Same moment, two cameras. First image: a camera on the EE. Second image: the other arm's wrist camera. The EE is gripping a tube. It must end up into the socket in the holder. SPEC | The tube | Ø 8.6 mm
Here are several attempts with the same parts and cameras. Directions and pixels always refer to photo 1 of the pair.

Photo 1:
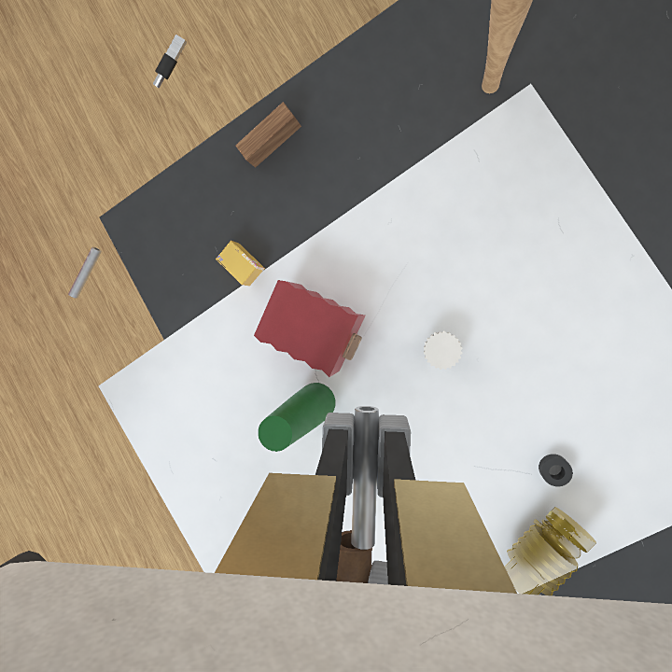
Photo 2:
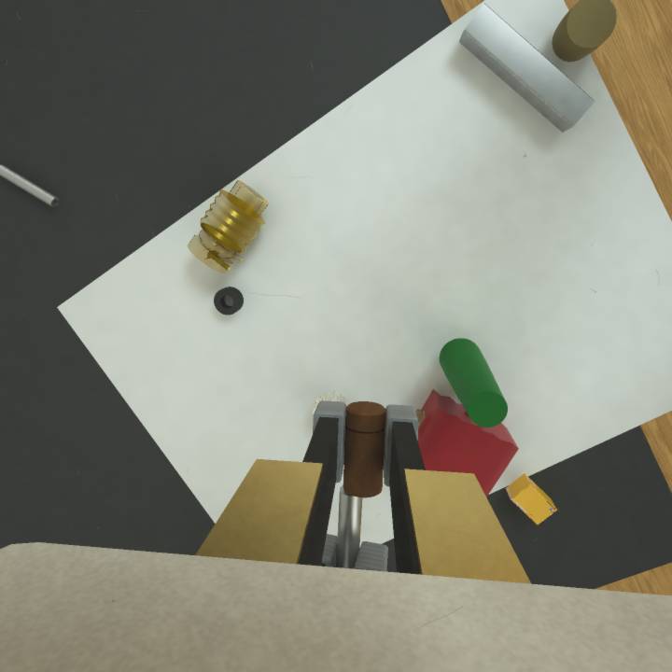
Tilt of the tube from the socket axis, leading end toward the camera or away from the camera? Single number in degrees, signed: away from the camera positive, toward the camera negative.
-2

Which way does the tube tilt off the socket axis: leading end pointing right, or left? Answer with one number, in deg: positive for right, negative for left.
-1
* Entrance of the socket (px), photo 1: [352, 540]
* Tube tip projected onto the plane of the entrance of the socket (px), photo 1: [363, 543]
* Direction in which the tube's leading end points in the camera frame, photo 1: [-0.02, 0.99, 0.10]

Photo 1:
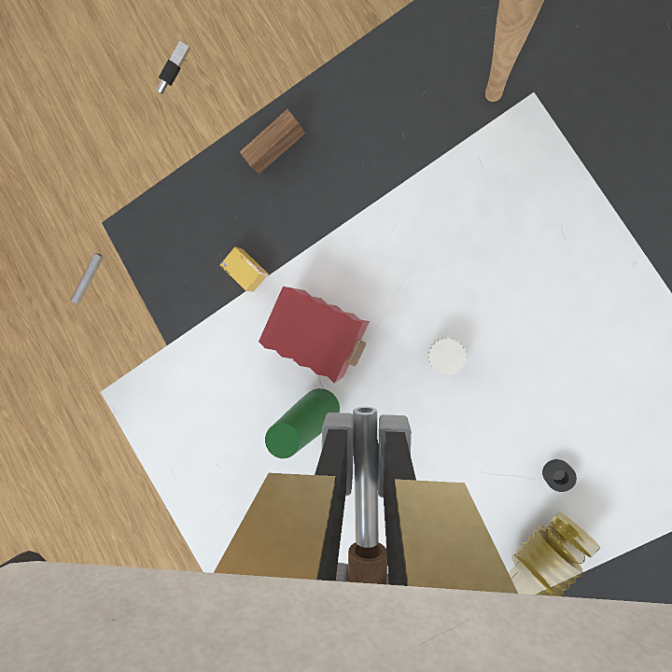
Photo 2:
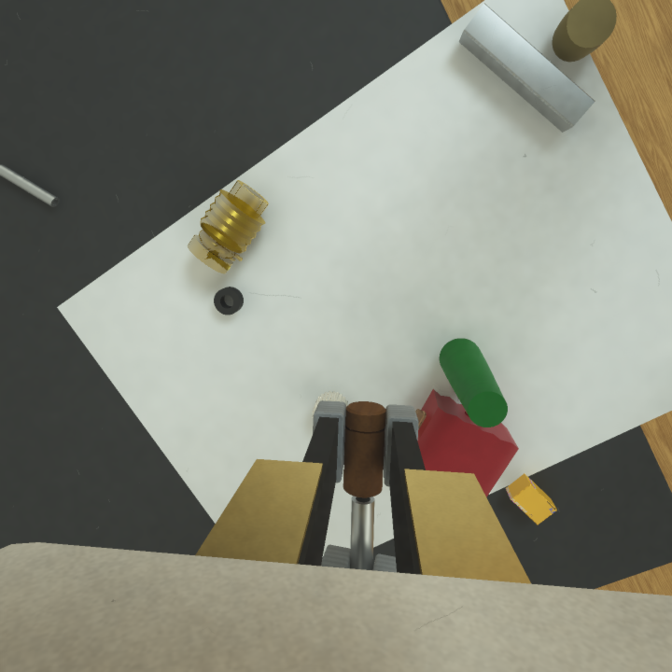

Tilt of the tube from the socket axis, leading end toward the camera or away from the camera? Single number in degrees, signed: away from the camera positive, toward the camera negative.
+2

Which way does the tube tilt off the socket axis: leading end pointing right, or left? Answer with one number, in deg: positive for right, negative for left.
+1
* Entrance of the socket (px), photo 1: [367, 550]
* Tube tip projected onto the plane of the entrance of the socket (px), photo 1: [367, 550]
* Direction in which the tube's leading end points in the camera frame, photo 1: [0.02, 0.99, 0.16]

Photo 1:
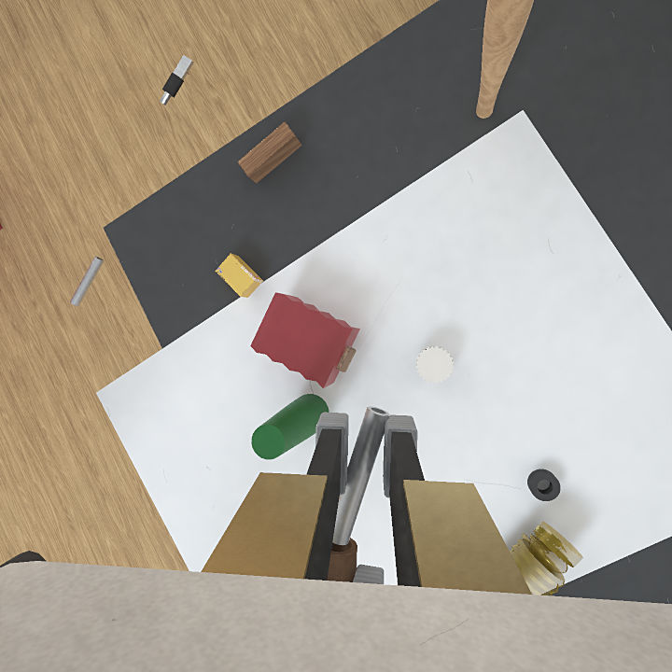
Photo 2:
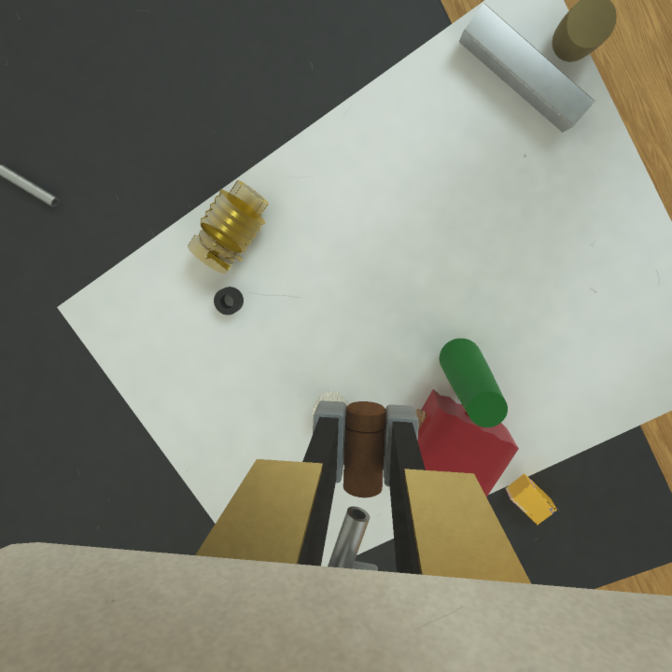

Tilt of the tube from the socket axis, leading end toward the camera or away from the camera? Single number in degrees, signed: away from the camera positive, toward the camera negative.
+1

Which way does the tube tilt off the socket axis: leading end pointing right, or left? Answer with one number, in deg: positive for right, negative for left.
-16
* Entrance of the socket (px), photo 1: [338, 544]
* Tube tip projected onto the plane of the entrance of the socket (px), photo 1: [337, 554]
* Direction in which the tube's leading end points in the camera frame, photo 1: [-0.29, 0.95, 0.12]

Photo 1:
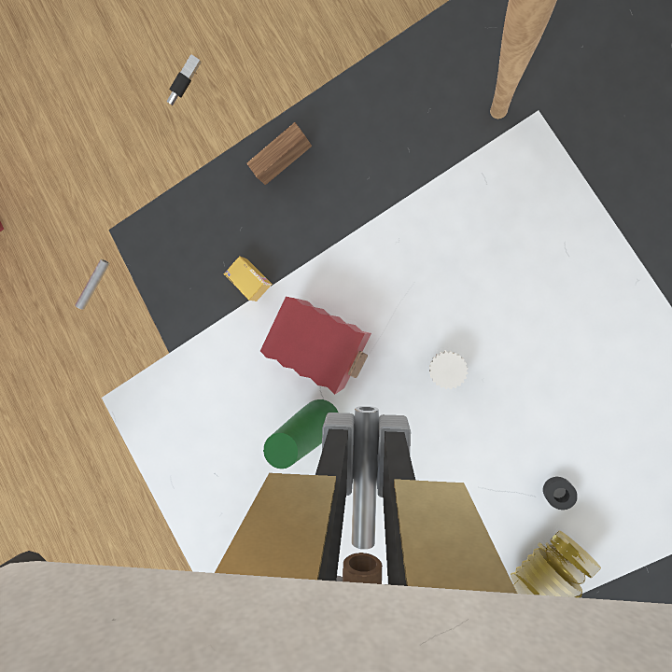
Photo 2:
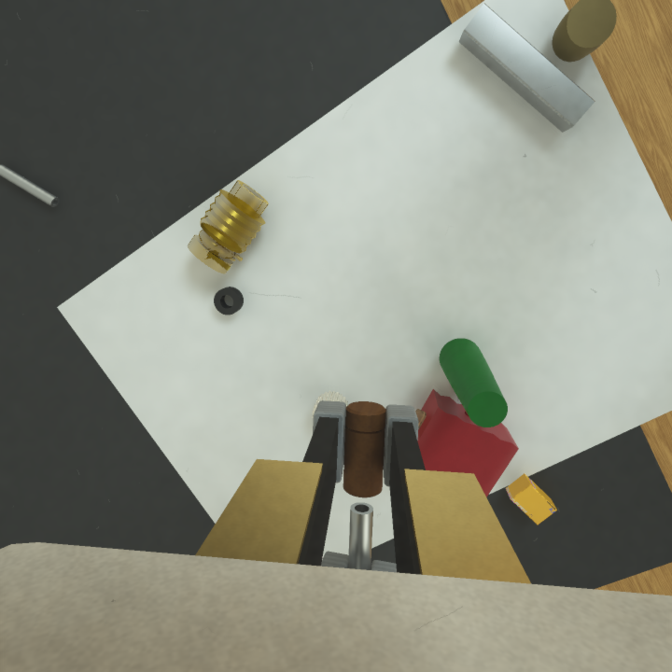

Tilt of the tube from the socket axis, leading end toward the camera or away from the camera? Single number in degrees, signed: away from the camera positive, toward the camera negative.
0

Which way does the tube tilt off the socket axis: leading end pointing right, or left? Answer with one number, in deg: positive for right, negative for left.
0
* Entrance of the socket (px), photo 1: [362, 563]
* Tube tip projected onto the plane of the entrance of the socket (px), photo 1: [362, 563]
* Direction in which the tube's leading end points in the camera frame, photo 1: [-0.02, 0.99, 0.10]

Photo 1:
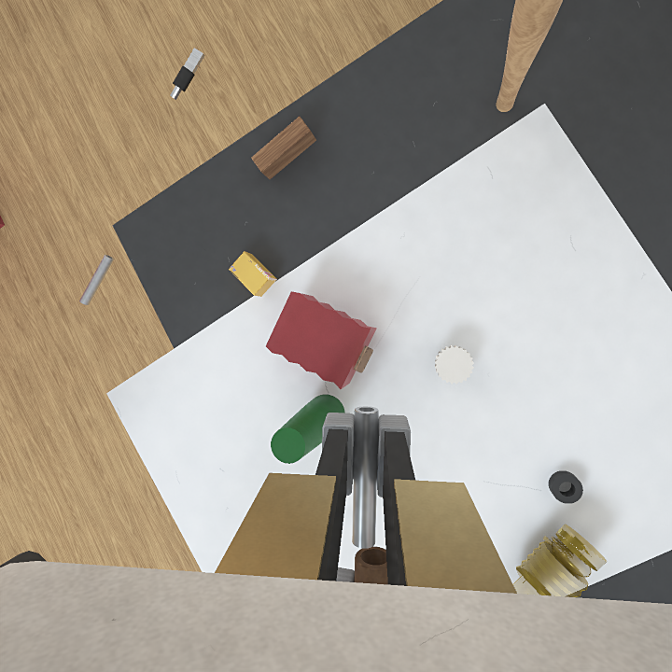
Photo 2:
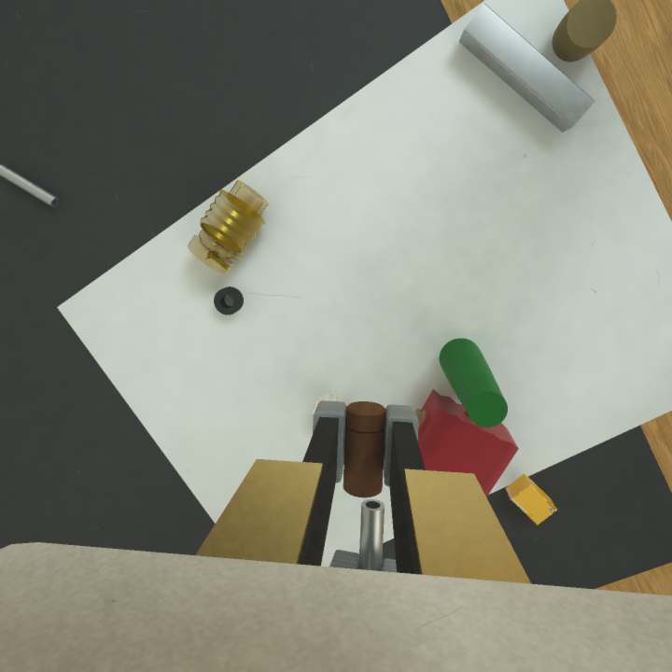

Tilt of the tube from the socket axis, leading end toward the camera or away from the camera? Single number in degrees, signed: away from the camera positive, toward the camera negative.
+1

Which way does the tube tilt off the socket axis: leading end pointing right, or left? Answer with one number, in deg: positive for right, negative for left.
0
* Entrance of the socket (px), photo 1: [374, 556]
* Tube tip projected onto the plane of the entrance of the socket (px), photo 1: [363, 556]
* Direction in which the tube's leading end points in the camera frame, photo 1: [-0.01, 0.99, 0.13]
